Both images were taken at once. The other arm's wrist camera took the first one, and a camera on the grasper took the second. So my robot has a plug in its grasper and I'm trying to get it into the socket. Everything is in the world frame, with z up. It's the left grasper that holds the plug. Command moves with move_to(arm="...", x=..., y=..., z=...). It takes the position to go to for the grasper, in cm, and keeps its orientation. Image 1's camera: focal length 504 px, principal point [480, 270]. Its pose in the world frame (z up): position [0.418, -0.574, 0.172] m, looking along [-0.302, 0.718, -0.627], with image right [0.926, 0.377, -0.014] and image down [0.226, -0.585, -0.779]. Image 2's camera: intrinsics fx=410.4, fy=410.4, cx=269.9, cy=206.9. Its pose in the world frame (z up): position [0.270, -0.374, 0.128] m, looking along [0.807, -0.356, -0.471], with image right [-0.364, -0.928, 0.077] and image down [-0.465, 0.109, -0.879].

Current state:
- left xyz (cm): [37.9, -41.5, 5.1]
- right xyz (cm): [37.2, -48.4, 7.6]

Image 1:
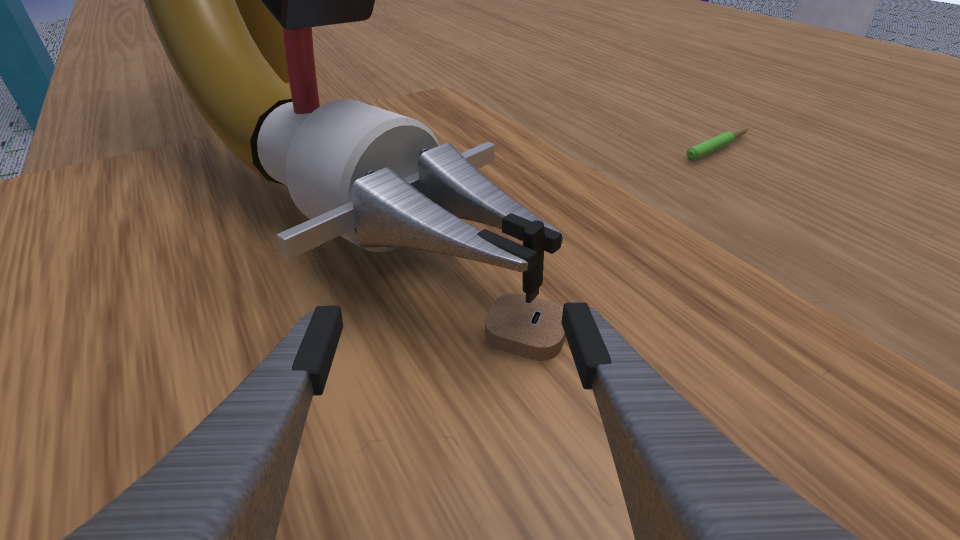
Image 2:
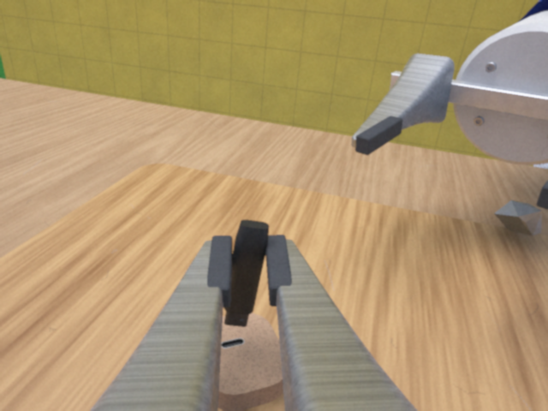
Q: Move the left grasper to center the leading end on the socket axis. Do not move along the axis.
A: move_to(arm="left", x=38.1, y=-41.5, z=5.1)
